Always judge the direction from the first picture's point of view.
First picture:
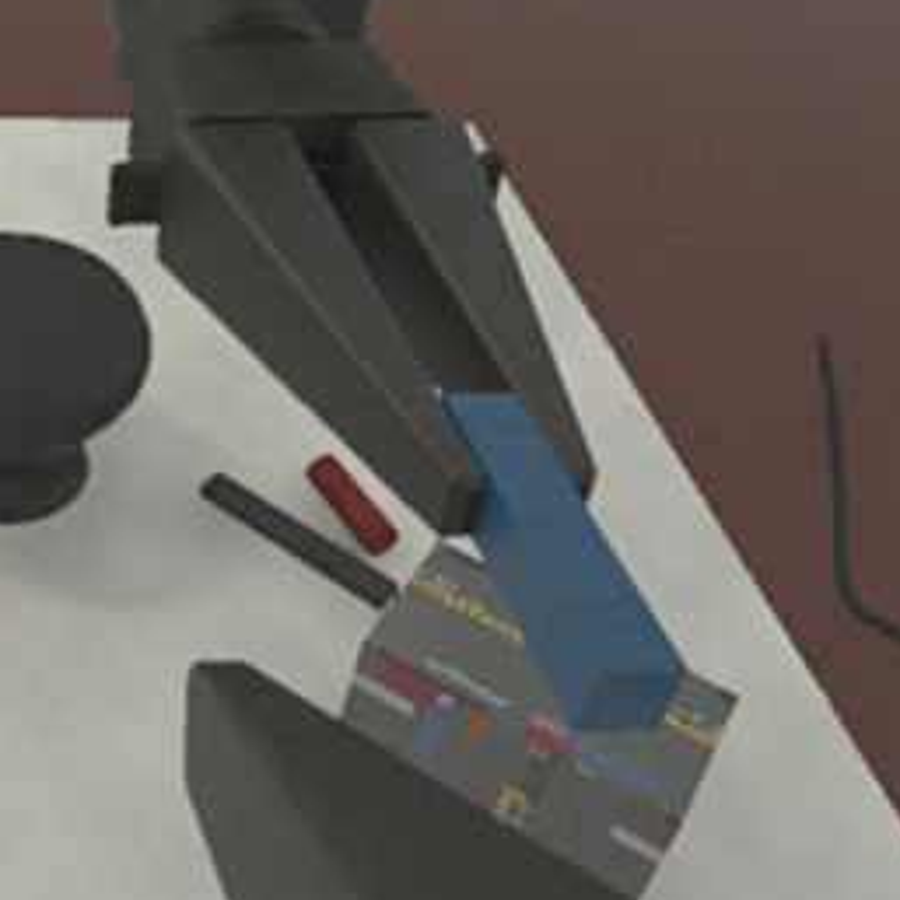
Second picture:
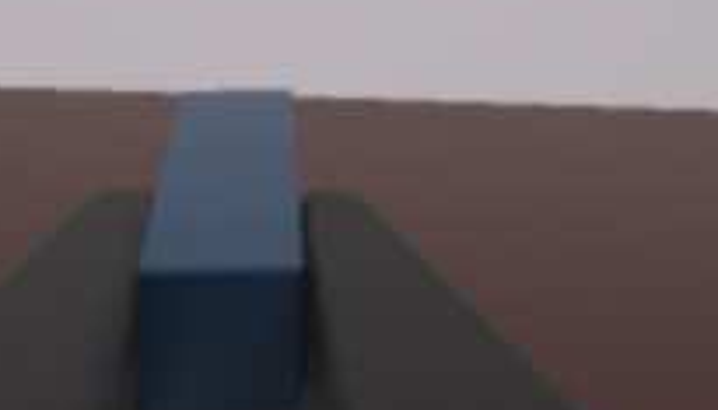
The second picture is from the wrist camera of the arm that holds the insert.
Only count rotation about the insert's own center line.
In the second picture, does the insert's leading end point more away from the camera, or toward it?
away

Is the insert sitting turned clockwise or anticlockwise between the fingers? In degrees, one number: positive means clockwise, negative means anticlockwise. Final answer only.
2
